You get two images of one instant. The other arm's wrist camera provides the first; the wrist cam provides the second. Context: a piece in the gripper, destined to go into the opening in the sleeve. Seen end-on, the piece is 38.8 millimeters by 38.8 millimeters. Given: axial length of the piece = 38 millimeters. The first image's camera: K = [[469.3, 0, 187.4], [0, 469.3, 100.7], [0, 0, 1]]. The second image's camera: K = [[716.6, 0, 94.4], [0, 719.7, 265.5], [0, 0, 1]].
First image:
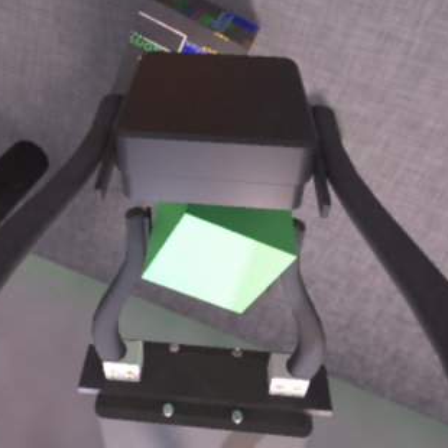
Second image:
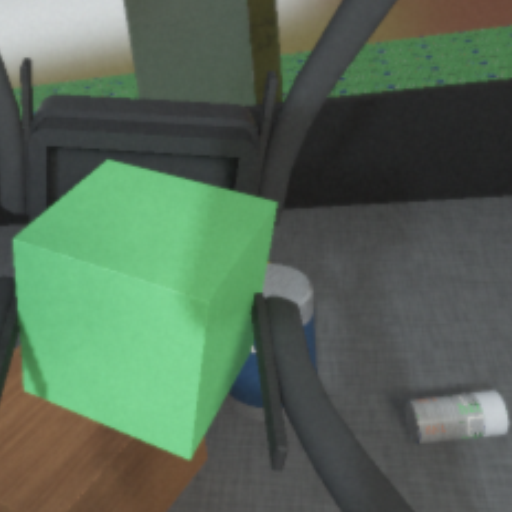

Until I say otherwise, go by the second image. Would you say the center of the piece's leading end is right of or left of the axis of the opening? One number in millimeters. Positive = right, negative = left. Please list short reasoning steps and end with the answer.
Leading end at (181,255), opening at (136,237)
Gap along the axis ≈ 13.6 mm
Pushed straight in, it lands at (181,228)
Its miss has a component of 44.5 px right
Scale that way ≈ 4.08 px/mm
Offset = 44.5 / 4.08 = 10.9 mm
=> 10.9
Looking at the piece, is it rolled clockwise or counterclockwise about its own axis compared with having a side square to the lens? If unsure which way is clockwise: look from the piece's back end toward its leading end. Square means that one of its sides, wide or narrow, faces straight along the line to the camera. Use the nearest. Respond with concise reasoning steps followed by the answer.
Across its leading end, its midline runs from (106,233) to (264,280)
Square to the camera, that would run from (116,202) to (249,310)
So it's rolled about 28° counterclockwise
=> Counterclockwise
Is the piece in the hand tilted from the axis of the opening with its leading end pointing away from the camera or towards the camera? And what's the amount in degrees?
4 degrees towards
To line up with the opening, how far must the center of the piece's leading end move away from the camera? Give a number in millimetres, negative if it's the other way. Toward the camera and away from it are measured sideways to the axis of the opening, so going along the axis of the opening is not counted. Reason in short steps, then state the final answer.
The second image: leading end at (181,255), opening at (136,237)
The first image: leading end at (242,190), opening at (213,151)
Let g be the gap along the axis, d the offset away from the second image's camera, and s the offset to the right in the second image
s ≈ 10.9 mm
In the second image it looks 3.2 mm out along the axis: 0.46 g + 0.89 d - 0.06 s = 3.2
In the first image it looks 12.9 mm out along the axis: 0.81 g - 0.58 d + 0.03 s = 12.9
Solving: g = 13.6 mm, d = -2.7 mm
=> 2.7
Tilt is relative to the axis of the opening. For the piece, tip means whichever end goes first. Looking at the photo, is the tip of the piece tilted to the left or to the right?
To the right.
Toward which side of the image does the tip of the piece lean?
Right
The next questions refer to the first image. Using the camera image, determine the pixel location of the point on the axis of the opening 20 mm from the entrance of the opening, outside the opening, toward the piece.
(210,196)
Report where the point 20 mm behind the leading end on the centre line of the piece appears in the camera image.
(216,224)
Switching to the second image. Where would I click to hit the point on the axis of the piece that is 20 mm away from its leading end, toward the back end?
(143,302)
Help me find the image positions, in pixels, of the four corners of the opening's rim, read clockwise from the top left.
(46,145), (239,157), (217,319), (47,306)
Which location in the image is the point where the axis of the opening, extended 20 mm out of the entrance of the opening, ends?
(132,278)
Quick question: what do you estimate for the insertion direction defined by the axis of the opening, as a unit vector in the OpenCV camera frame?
[0.09, -0.49, 0.86]
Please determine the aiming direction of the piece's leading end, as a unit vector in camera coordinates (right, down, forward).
[0.49, -0.50, 0.72]
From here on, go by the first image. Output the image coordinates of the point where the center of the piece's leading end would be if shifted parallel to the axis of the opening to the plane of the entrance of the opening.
(245,158)
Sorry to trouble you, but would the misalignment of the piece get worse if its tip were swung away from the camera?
No
